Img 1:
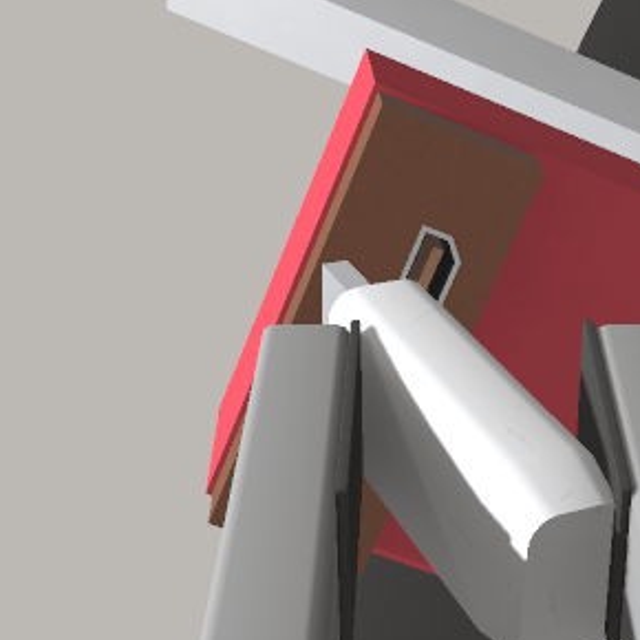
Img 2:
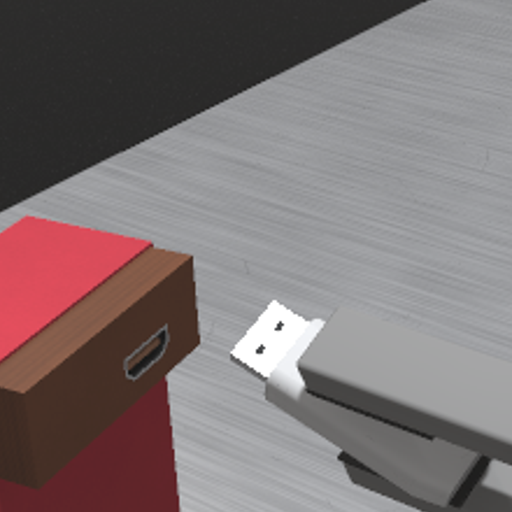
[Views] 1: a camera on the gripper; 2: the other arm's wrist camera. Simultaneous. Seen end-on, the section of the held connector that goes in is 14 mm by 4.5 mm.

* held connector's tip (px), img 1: (341, 320)
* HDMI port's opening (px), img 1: (420, 292)
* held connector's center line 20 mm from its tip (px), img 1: (421, 413)
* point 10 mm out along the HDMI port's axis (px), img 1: (426, 316)
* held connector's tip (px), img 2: (250, 331)
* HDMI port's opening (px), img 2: (147, 355)
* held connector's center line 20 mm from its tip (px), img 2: (338, 388)
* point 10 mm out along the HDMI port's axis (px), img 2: (190, 365)
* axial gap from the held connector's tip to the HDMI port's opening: 24 mm
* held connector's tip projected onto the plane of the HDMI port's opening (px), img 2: (142, 306)
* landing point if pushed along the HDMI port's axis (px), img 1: (337, 258)
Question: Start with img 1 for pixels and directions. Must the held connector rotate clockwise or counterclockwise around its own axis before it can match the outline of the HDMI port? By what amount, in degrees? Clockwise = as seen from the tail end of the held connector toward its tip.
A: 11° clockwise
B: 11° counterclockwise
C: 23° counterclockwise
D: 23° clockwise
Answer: D
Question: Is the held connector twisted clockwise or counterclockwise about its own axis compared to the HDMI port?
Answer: counterclockwise
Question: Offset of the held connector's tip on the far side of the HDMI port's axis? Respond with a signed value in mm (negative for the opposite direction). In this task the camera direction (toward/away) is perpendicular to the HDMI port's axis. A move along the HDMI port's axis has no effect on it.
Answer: -6
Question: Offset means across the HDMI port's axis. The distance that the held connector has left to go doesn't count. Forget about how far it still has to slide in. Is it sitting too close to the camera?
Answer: Yes
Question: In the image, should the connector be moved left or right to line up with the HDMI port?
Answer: Right
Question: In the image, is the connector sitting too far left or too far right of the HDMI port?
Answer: Left
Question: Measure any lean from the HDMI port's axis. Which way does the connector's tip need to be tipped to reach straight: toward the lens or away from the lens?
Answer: Away from the lens, by 13°.
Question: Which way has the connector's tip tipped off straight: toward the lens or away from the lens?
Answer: Toward the lens, by 13°.
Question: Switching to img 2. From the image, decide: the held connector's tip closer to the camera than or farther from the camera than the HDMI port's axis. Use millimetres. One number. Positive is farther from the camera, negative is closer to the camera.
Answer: -6
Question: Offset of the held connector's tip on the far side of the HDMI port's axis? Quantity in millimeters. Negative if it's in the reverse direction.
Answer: -6
